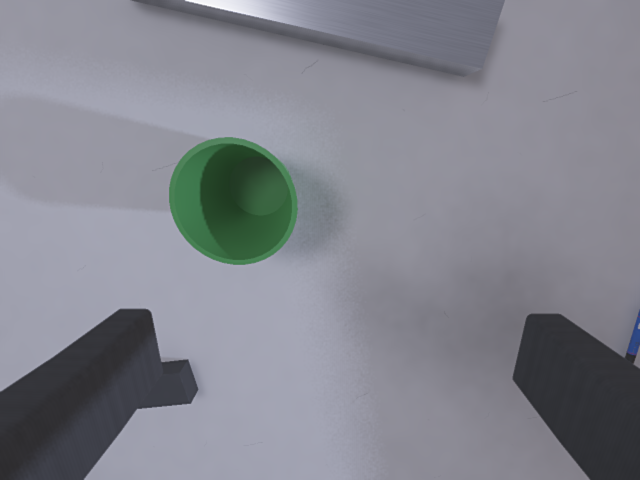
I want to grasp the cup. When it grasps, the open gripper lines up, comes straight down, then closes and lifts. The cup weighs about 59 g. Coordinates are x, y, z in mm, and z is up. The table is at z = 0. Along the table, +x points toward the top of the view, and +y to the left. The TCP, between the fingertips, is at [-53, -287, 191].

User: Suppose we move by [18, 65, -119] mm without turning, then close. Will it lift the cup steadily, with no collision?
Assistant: Yes.
